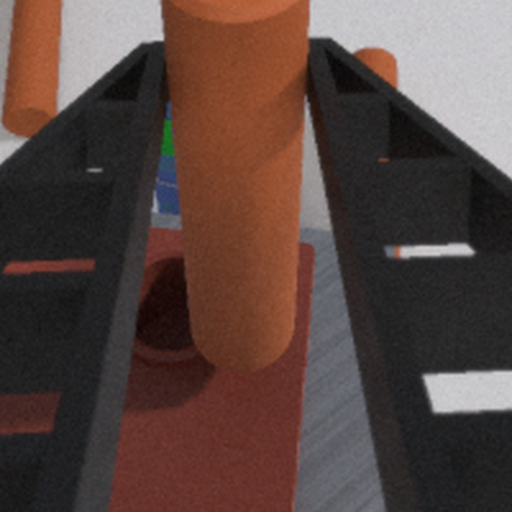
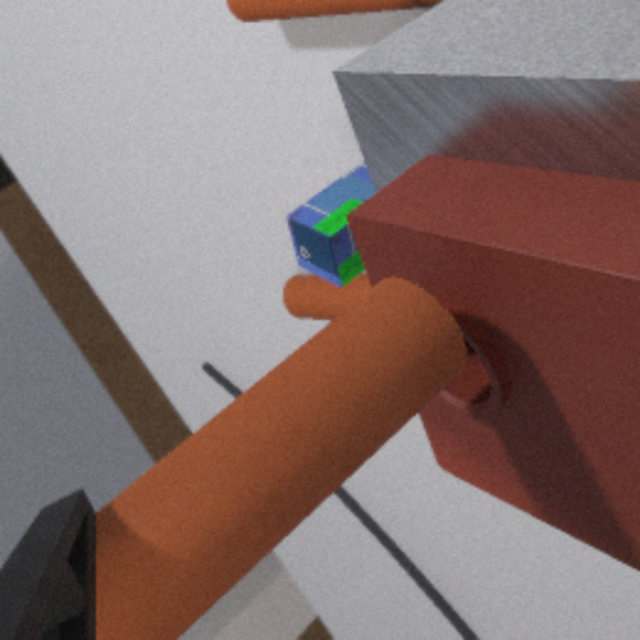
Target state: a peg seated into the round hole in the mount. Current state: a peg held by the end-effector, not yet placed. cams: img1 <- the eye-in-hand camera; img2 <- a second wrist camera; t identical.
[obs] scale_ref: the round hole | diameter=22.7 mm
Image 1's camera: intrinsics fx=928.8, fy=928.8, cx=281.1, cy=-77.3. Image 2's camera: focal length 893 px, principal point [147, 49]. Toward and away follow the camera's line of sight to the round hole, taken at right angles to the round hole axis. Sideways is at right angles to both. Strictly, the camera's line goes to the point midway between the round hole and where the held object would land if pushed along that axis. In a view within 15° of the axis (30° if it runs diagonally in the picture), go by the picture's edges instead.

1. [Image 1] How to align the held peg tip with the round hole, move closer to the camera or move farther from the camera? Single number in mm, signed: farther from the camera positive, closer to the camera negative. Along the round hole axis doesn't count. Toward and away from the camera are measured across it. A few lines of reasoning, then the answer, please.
Image 1: tip at [242, 323], round hole at [174, 299]
Image 2: tip at [423, 322], round hole at [442, 360]
Let g be the gap along the axis, d the offset away from image 1's camera, and s the offset to the right in image 1
s ≈ 14.7 mm
In image 1 it looks -7.1 mm out along the axis: 0.49 g + 0.87 d - 0.06 s = -7.1
In image 2 it looks -2.5 mm out along the axis: 0.86 g + 0.44 d - 0.25 s = -2.5
Solving: g = 7.1 mm, d = -11.1 mm
Final answer: 11.1
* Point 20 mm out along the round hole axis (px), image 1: [168, 251]
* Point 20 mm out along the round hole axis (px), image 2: [381, 416]
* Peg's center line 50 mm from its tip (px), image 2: [241, 481]
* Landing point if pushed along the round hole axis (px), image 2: [446, 302]
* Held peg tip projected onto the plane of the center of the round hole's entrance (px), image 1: [243, 339]
